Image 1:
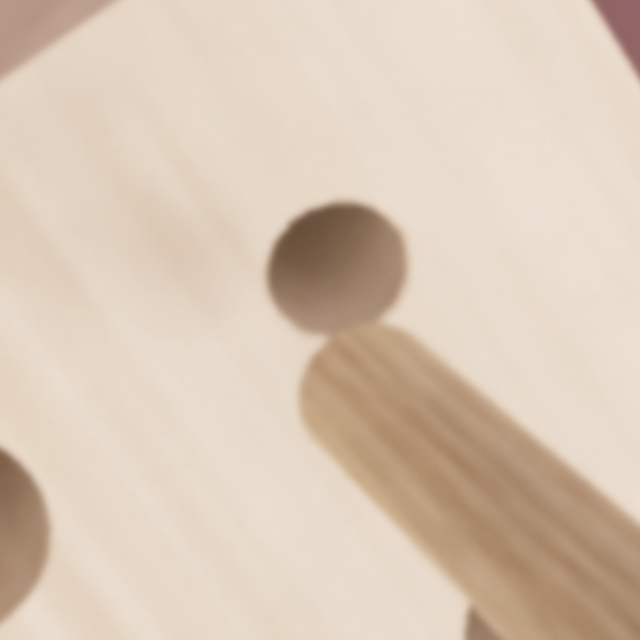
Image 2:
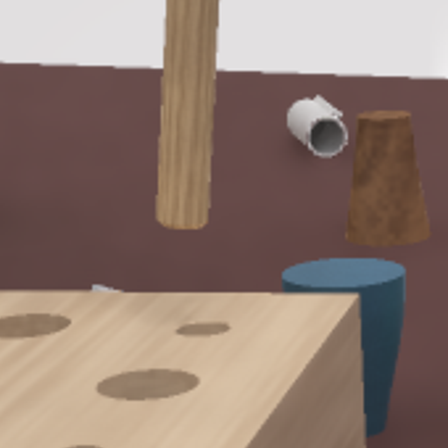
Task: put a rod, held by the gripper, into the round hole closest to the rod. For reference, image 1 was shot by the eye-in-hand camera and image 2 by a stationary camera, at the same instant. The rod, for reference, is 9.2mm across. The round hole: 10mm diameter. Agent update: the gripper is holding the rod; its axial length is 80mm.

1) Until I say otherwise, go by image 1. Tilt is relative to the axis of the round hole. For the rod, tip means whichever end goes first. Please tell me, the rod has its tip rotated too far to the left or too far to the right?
Too far to the left.
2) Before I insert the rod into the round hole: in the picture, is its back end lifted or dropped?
Lifted
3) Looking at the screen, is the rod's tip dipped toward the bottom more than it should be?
Yes
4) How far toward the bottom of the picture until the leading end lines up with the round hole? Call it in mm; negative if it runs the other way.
-0.9
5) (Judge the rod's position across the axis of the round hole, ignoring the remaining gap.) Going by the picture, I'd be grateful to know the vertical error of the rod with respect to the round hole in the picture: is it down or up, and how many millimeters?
Down, 0.9 mm
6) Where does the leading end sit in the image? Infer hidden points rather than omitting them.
[363, 388]
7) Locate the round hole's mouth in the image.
[338, 270]
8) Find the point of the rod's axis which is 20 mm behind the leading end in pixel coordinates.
[481, 497]
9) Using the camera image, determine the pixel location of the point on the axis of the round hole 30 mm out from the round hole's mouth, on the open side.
[462, 445]
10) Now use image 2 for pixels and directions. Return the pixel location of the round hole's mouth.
[202, 328]
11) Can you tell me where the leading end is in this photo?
[182, 224]
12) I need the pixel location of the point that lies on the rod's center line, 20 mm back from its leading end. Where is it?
[187, 113]
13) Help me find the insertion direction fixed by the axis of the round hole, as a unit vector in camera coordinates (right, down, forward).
[0.05, 0.97, 0.25]
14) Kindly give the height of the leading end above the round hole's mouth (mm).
18.8
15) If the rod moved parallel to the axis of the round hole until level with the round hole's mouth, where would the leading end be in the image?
[188, 326]
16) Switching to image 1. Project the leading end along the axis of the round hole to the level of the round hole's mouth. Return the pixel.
[294, 284]
